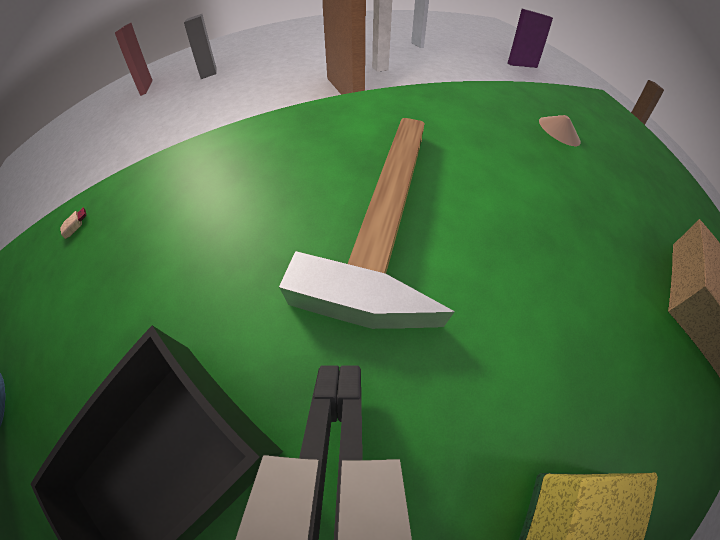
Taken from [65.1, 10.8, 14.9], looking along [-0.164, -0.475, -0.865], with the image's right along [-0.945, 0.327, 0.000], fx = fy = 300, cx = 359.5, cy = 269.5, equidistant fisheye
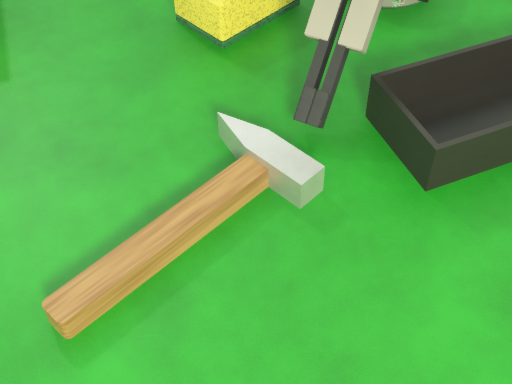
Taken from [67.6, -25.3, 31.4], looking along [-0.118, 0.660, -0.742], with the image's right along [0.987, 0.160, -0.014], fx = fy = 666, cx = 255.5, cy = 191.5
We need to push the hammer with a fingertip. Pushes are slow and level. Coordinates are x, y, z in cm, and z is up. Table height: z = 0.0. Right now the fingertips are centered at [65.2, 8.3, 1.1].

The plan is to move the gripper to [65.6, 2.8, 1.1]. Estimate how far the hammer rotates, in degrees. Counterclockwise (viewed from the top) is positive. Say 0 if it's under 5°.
-19
